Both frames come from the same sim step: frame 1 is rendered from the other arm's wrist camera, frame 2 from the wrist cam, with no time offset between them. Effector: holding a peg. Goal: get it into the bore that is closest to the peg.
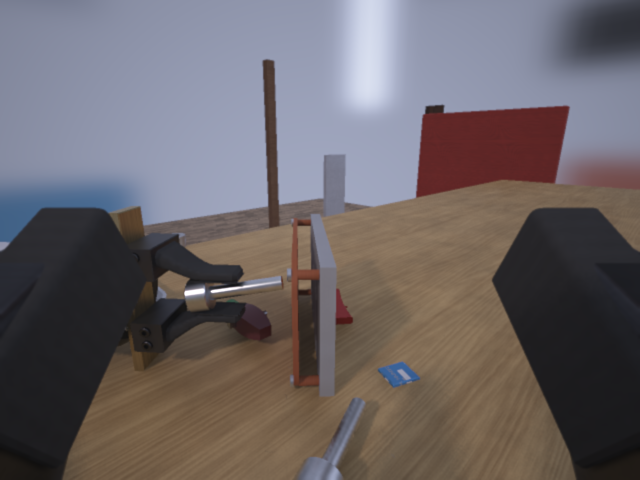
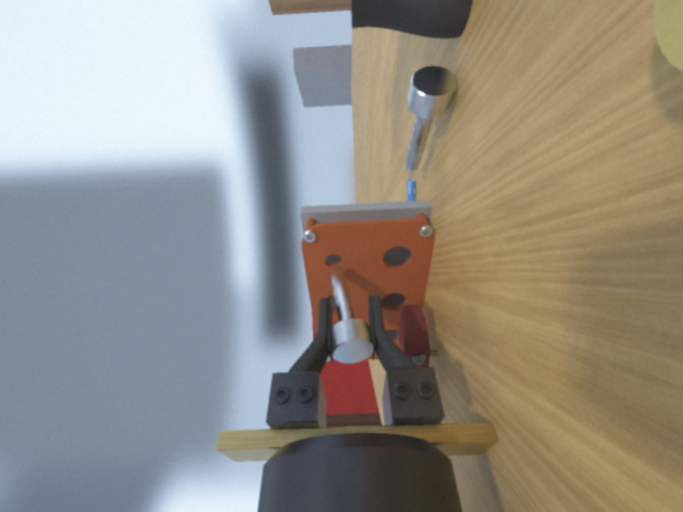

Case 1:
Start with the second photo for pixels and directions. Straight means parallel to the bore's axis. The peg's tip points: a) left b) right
a

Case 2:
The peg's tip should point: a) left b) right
b

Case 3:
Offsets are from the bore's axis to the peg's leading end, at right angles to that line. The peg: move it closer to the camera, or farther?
Closer

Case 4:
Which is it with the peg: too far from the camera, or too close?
Too far from the camera, 3 mm.

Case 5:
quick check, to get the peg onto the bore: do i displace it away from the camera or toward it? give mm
toward the camera, 3 mm

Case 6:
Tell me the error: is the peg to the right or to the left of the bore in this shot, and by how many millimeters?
To the right, 2 millimeters

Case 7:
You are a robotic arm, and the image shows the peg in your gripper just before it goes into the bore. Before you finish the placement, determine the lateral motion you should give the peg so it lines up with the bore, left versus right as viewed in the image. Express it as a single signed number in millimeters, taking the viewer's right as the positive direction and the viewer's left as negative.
-2 mm

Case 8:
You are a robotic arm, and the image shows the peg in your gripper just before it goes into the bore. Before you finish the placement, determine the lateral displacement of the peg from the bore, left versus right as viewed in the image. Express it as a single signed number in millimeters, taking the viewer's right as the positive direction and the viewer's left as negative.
+2 mm
